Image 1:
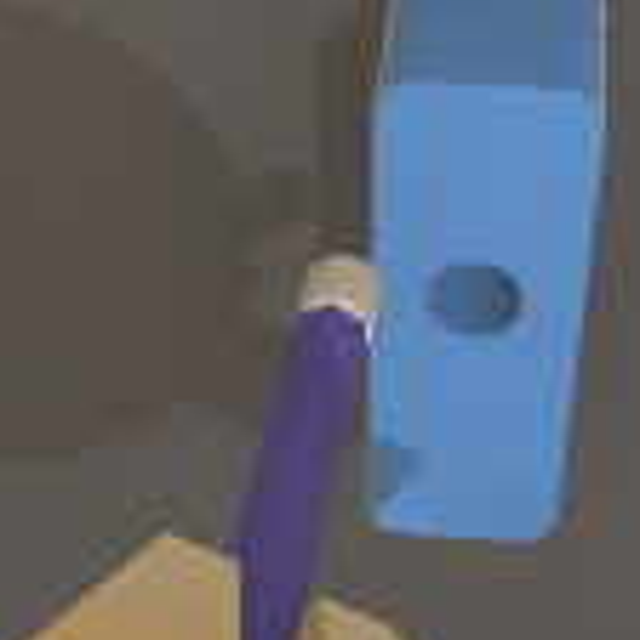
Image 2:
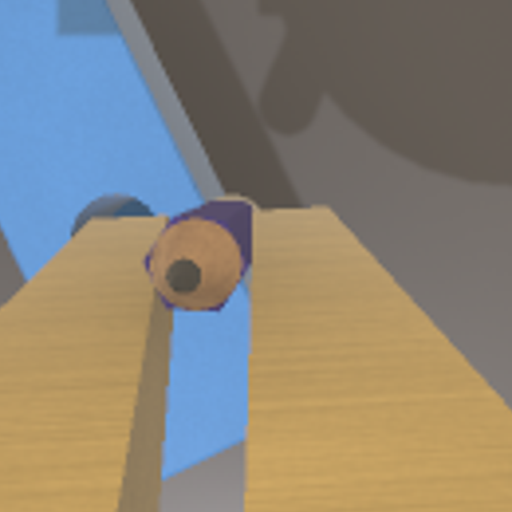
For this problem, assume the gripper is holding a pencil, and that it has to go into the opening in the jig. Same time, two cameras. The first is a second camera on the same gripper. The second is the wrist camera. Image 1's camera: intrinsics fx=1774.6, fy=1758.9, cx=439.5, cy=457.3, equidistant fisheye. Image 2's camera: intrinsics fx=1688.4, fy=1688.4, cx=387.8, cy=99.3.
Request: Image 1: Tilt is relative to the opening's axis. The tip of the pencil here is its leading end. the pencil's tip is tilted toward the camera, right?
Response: no
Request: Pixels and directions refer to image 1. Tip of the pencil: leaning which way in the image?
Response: Right
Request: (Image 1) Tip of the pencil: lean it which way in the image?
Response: Left
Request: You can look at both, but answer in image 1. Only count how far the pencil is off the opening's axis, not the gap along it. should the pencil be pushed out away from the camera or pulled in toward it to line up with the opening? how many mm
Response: pushed out away from the camera, 5 mm
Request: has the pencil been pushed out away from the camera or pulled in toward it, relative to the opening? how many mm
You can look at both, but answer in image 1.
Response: pulled in toward the camera, 5 mm
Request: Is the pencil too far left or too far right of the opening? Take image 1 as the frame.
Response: left
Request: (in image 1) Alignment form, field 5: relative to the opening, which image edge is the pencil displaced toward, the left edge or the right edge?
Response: Left edge
